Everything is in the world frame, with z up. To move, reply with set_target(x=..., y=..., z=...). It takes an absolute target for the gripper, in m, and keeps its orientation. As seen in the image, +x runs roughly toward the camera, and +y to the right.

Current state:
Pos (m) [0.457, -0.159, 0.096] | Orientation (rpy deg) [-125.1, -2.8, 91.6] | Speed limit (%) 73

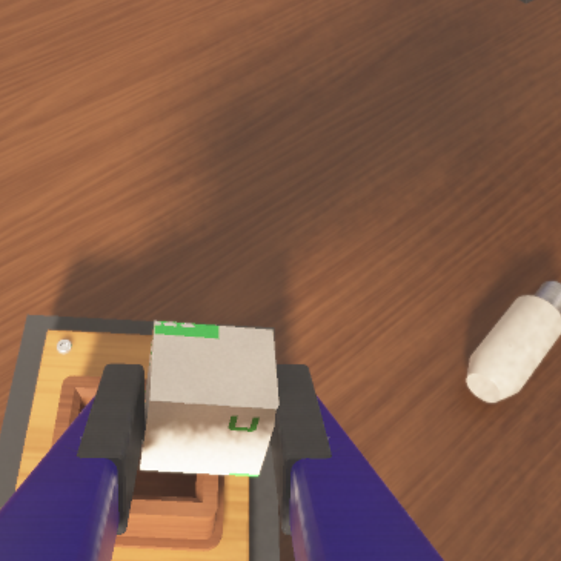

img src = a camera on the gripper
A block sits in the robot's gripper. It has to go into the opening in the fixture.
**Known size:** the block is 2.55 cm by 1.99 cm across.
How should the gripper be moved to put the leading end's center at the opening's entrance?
set_target(x=0.458, y=-0.173, z=0.092)
